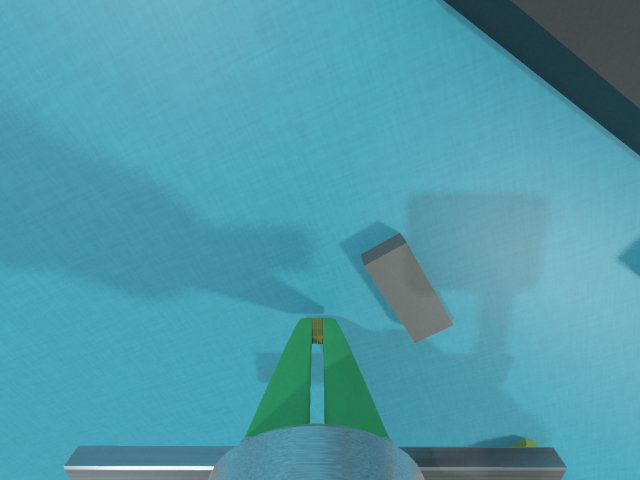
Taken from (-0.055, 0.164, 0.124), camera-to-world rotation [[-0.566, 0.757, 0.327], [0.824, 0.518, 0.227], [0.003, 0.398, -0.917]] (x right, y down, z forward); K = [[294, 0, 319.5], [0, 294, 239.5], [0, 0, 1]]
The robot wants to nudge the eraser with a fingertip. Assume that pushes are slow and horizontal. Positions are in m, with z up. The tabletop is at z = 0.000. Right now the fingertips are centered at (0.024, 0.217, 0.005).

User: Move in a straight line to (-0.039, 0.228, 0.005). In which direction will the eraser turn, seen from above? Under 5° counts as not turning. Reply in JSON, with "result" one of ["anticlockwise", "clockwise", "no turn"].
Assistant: {"result": "clockwise"}

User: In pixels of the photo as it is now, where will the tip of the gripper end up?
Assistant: (420, 235)

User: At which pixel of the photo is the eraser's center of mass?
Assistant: (407, 290)

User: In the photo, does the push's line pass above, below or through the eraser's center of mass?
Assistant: Above it

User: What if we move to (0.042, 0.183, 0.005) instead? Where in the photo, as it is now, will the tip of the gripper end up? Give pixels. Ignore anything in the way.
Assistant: (240, 313)

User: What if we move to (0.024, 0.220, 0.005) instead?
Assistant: (322, 323)

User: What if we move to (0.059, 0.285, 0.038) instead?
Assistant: (391, 476)

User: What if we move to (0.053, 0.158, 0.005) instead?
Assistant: (184, 304)

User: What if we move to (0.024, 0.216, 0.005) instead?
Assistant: (315, 320)
